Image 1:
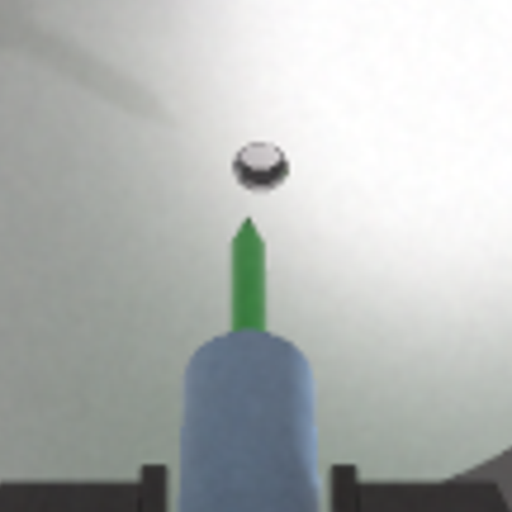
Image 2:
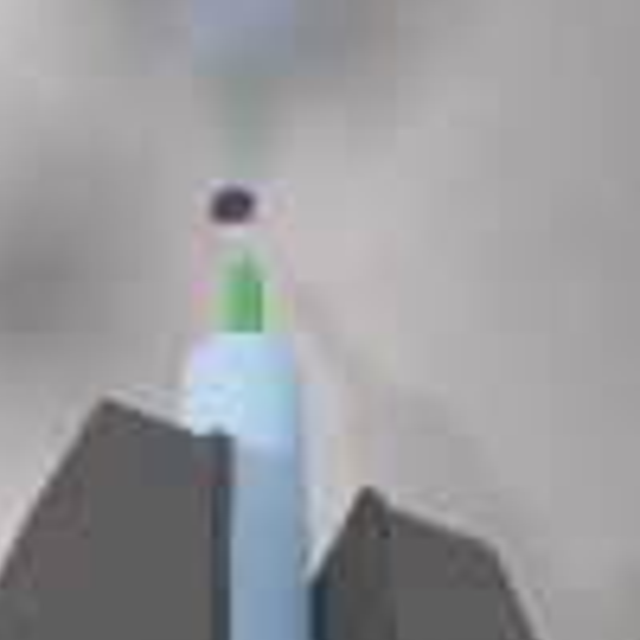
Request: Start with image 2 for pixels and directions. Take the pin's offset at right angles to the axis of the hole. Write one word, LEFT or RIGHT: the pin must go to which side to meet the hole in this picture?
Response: LEFT
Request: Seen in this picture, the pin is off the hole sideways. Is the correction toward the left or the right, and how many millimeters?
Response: Toward the left, 0.7 mm
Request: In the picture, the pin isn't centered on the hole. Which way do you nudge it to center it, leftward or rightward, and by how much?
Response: Leftward, 0.7 mm
